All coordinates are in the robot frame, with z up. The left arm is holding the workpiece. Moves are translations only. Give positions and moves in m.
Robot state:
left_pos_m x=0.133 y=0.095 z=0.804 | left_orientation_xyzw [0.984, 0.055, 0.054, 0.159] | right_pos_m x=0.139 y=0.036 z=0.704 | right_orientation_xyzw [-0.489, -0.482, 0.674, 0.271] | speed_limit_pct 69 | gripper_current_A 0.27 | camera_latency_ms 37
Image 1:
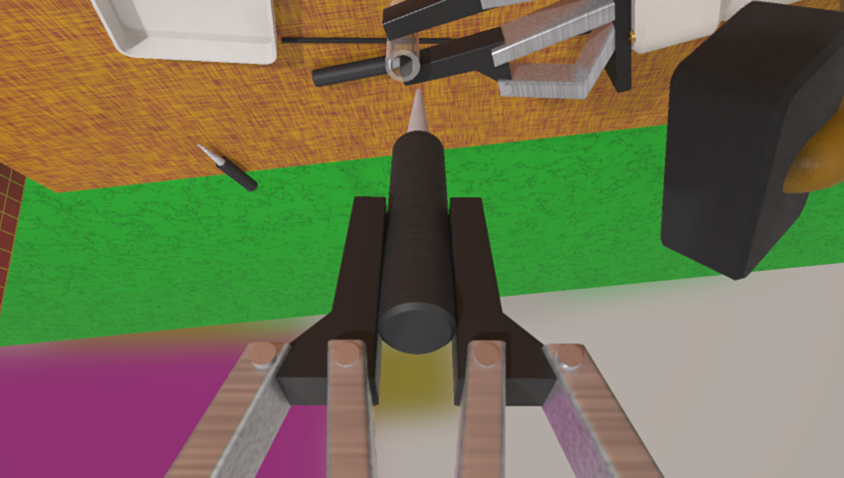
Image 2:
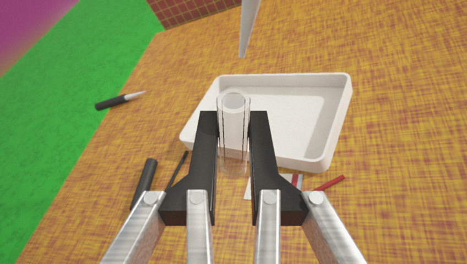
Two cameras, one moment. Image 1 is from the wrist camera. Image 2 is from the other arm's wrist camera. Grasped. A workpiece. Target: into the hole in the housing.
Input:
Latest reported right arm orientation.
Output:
[-0.489, -0.482, 0.674, 0.271]
